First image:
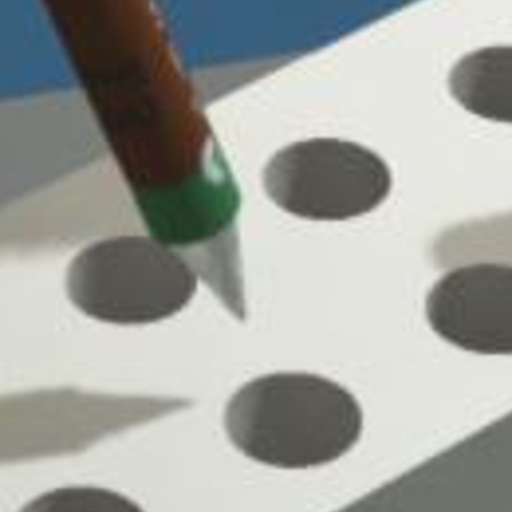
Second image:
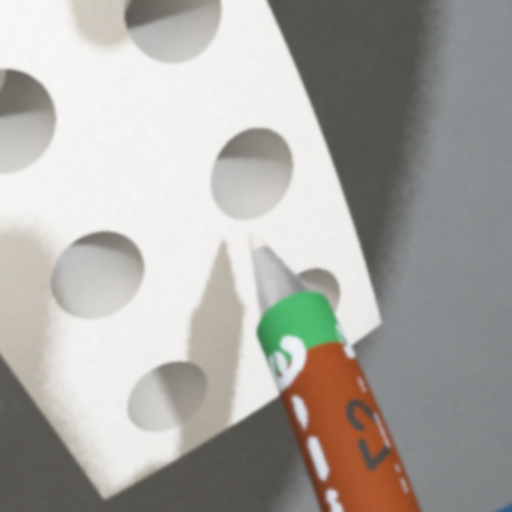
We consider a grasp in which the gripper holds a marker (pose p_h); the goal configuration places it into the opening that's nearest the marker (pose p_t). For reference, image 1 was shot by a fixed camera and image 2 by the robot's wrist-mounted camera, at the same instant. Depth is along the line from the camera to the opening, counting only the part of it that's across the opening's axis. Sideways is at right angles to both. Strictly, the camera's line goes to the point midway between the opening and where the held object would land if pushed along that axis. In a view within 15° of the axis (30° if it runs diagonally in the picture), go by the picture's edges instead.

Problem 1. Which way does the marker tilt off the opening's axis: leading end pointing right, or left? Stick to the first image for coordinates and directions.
right
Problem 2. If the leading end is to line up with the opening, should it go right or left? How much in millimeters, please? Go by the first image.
right, 5.8 mm
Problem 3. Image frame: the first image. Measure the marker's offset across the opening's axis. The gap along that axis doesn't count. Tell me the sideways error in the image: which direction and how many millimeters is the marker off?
Left, 5.8 mm
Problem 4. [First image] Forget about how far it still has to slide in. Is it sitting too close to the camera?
No
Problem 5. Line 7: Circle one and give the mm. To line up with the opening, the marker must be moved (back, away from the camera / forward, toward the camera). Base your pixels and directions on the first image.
Forward, toward the camera, 4.6 mm
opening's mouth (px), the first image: (292, 419)
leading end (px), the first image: (242, 318)
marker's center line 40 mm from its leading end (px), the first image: (122, 52)
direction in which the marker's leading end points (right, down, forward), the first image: [0.35, 0.77, 0.54]
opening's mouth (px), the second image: (253, 174)
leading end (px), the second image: (251, 234)
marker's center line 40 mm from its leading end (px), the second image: (355, 471)
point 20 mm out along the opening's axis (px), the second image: (318, 224)
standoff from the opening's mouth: 10.9 mm
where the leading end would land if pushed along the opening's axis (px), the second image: (220, 206)
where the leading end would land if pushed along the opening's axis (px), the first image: (242, 390)
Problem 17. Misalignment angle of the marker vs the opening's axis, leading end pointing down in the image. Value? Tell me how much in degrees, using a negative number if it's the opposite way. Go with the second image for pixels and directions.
-17
